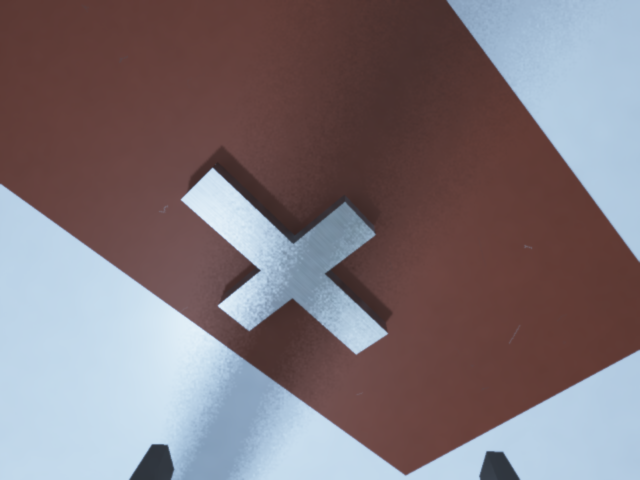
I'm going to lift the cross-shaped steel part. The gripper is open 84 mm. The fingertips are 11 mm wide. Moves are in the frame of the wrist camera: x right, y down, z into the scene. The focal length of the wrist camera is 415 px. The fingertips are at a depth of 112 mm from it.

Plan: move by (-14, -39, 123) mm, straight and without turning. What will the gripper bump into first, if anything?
Nothing

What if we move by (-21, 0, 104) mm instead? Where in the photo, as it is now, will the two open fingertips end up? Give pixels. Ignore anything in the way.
(202, 353) and (363, 355)

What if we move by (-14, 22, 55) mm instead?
(184, 441) and (393, 445)

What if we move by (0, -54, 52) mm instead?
(217, 252) and (431, 255)

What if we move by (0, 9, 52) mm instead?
(218, 411) and (430, 415)

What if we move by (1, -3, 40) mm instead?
(211, 392) and (441, 397)

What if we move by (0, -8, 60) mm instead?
(222, 362) and (425, 366)
